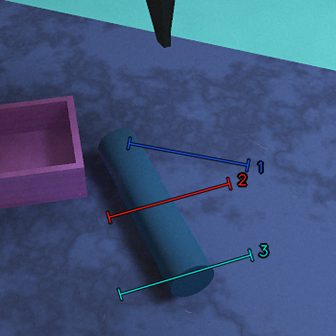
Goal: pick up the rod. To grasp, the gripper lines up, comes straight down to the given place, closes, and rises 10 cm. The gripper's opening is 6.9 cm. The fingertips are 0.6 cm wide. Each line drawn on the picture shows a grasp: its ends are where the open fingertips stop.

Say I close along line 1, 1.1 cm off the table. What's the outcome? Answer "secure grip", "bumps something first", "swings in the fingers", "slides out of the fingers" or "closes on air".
bumps something first
